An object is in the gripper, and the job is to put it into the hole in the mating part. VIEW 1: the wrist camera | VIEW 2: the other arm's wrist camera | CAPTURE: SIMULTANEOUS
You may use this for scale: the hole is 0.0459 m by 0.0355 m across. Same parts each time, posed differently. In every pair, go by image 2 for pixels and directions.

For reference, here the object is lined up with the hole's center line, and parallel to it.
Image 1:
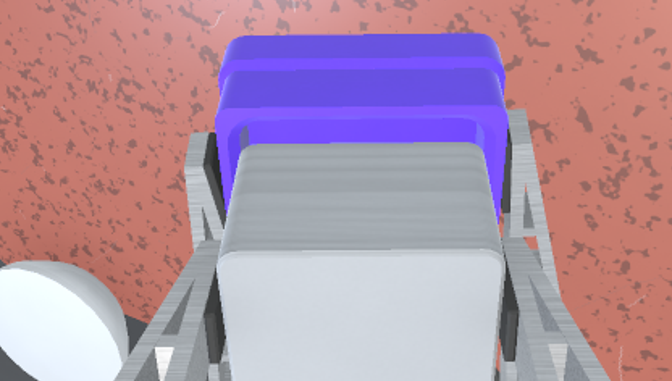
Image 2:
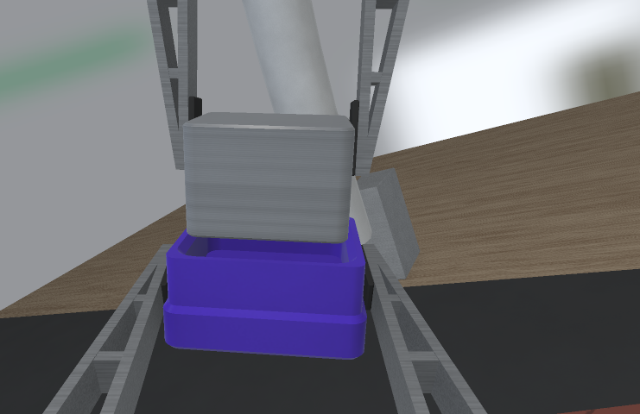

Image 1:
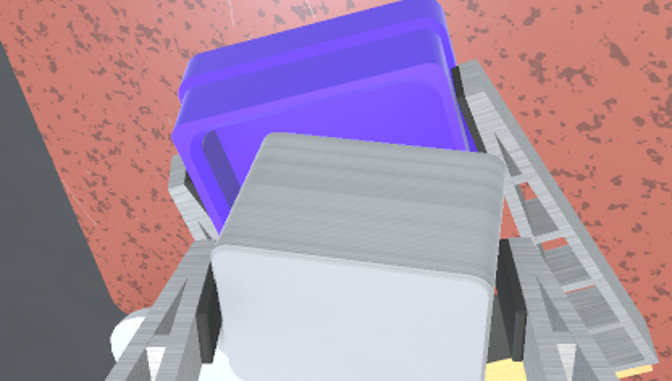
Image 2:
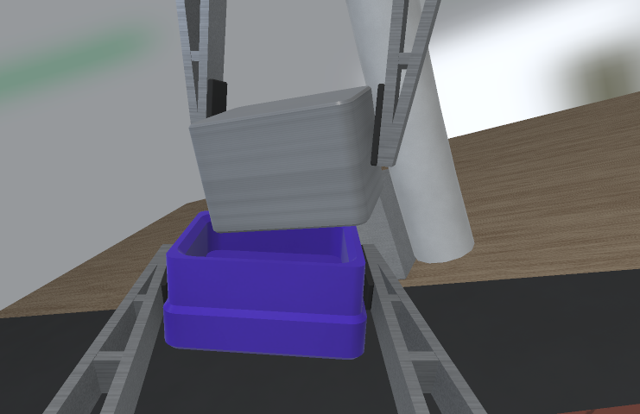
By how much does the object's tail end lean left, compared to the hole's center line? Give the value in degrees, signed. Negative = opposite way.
12

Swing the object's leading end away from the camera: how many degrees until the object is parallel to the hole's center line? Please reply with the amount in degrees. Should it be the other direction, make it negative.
-1

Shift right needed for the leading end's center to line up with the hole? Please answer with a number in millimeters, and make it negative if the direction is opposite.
-9

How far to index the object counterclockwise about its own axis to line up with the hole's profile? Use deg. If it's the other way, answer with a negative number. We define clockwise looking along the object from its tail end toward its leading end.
15

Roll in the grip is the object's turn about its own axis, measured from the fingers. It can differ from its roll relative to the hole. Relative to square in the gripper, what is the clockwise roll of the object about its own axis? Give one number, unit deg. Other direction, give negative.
0

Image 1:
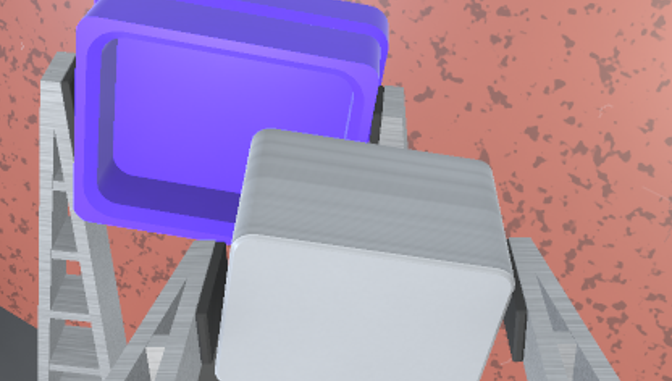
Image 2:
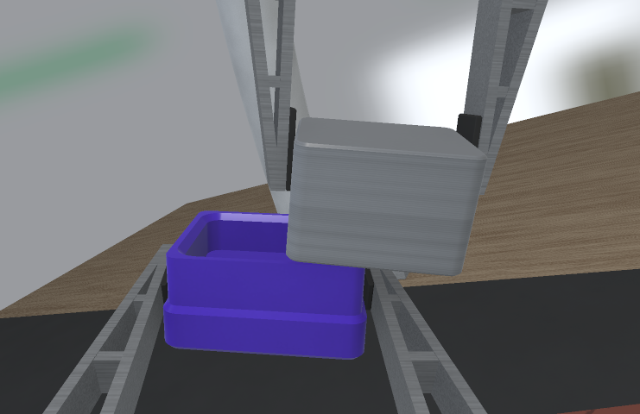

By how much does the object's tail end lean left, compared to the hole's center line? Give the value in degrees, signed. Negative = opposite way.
-3

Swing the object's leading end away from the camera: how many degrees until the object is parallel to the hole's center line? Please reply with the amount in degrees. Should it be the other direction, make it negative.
-4

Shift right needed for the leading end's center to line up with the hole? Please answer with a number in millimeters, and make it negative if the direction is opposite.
-28

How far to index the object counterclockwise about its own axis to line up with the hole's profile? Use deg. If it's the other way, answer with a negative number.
0

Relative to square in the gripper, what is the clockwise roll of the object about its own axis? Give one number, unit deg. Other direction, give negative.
11

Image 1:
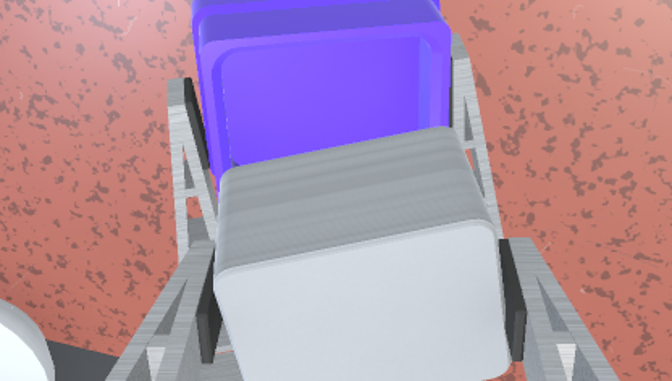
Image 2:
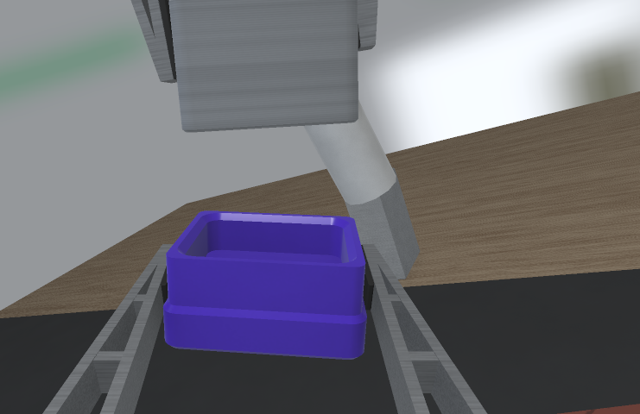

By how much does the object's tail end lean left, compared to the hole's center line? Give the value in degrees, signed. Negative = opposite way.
4

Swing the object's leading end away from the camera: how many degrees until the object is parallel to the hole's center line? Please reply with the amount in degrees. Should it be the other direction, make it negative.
1

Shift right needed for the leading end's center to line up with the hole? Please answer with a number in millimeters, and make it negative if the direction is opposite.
1

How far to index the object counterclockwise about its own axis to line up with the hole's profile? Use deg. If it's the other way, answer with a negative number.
-9

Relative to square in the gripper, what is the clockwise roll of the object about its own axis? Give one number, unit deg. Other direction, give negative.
-9

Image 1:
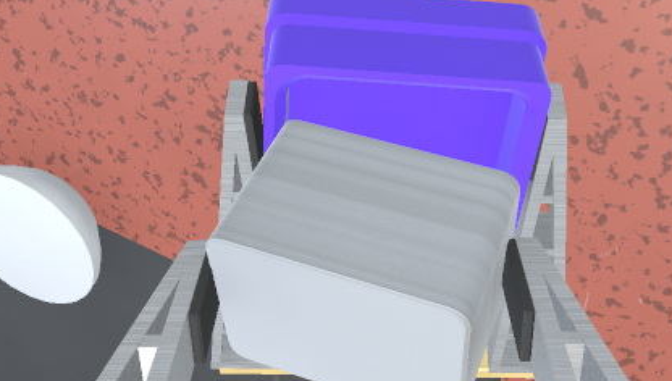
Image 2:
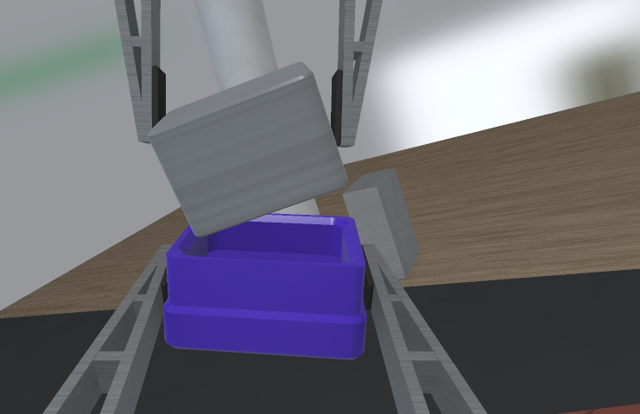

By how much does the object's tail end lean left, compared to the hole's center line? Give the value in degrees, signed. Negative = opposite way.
21

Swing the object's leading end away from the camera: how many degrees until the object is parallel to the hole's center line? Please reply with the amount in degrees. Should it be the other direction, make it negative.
-6

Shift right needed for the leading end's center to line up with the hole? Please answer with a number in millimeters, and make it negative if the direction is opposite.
0

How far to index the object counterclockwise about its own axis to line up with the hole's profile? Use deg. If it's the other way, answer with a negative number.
-6

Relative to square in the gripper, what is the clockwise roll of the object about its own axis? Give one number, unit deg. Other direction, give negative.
-1

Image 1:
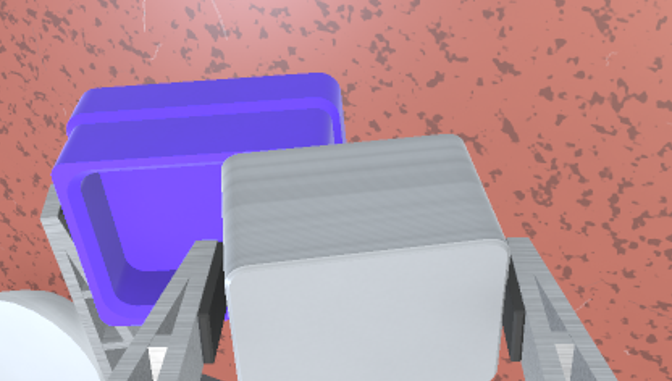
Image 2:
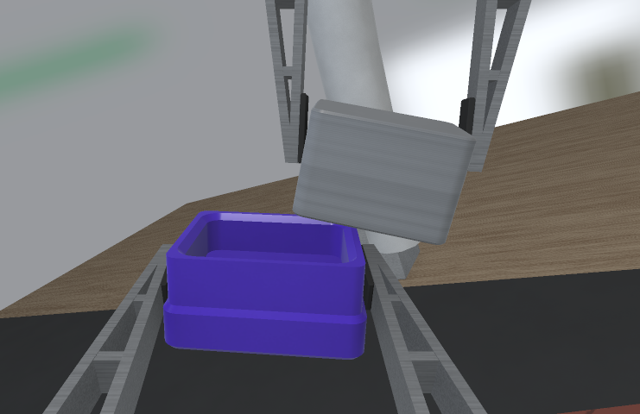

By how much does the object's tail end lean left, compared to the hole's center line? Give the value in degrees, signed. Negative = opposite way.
-9

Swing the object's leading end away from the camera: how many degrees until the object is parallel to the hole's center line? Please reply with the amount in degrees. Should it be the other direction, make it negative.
-1

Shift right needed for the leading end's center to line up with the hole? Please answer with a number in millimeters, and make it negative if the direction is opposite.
-29

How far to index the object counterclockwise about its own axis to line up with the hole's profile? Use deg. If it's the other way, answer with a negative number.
4

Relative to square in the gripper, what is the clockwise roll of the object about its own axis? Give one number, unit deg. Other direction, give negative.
0
